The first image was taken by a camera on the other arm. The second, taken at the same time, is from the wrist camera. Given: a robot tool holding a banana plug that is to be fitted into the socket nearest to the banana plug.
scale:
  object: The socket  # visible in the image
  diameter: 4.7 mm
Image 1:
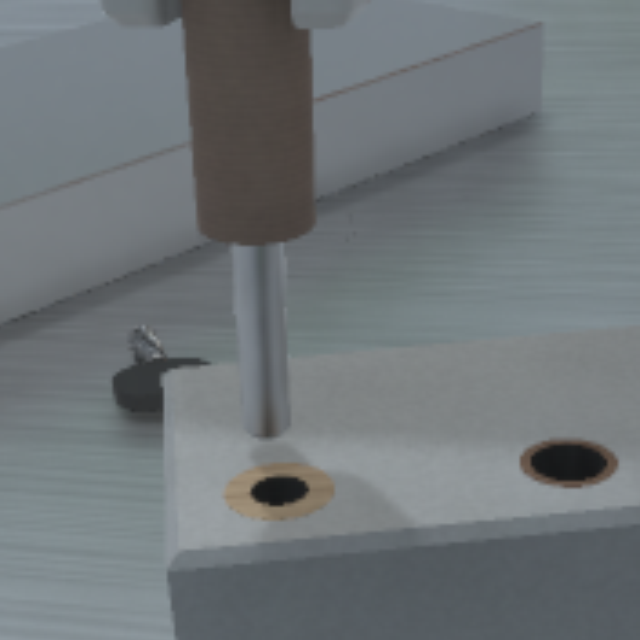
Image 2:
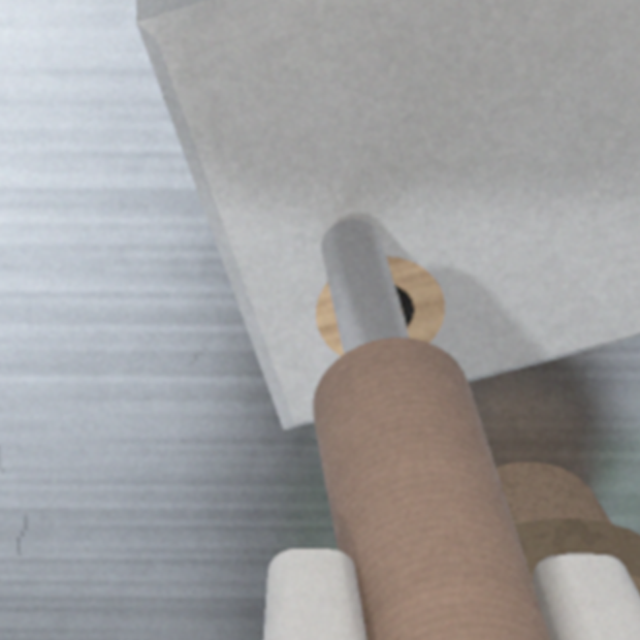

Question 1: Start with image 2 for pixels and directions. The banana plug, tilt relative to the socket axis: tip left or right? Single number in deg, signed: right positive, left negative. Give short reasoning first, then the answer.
Tip at (350, 241)
30 mm back along its center line: (426, 541)
If it were straight, that would be at (406, 540)
The difference has a component of 19.2 px right
At about 19.85 px/mm, that's 19.2 / 19.85 = 1.0 mm
Its back end leans asin(1.0 / 30) = 2° that way, so its tip points left
Answer: -2
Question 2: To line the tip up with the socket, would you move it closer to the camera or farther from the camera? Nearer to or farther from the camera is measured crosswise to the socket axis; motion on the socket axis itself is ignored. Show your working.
Image 2: tip at (350, 241), socket at (380, 311)
Image 1: tip at (266, 431), socket at (279, 490)
Let g be the gap along the axis, d the offset away from image 2's camera, and s the offset to the right in image 2
s ≈ -1.1 mm
In image 2 it looks -4.9 mm out along the axis: 0.55 g + 0.83 d + 0.01 s = -4.9
In image 1 it looks 5.0 mm out along the axis: 0.86 g - 0.51 d - 0.03 s = 5.0
Solving: g = 1.6 mm, d = -7.0 mm
Answer: Farther
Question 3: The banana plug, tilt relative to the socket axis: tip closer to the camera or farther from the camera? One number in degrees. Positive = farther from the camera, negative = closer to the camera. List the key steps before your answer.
If it were straight, the banana plug would be seen about 31° from end-on
It's seen about 32° from end-on
Its back end leans 32 - 31 = 1° farther from the camera, so its tip points closer to the camera
Answer: -1
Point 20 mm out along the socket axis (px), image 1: (259, 251)
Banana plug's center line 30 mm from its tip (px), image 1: (248, 60)
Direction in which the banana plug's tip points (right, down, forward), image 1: [0.02, 0.82, 0.57]
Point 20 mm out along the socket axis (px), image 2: (417, 496)
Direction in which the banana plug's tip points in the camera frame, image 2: [-0.03, -0.52, 0.85]
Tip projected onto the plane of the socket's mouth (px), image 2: (347, 228)
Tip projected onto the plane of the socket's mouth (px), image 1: (268, 448)
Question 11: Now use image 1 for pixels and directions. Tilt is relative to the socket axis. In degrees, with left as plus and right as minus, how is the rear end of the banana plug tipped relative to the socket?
-2°
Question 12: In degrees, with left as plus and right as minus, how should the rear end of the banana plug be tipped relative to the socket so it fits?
+2°
